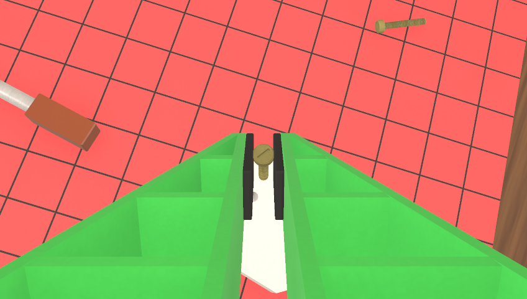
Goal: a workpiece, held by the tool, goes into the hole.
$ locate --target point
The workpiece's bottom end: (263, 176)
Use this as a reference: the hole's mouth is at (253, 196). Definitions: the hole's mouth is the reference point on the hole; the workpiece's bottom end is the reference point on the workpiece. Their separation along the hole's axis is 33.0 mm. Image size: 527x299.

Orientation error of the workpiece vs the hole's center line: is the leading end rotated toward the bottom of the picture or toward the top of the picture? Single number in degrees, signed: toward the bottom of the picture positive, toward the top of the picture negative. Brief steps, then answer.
Leading end at (263, 176)
20 mm back along its center line: (263, 156)
If it were straight, that would be at (271, 160)
The difference has a component of 4.6 px toward the top of the picture
At about 3.64 px/mm, that's 4.6 / 3.64 = 1.3 mm
Its top leans asin(1.3 / 20) = 4° that way, so its leading end points toward the bottom of the picture
Answer: 4
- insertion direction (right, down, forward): [-0.10, 0.25, 0.96]
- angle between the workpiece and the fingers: 39°
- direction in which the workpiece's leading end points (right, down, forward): [0.00, 0.31, 0.95]
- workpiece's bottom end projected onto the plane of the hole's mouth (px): (254, 194)
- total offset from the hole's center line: 0.8 mm
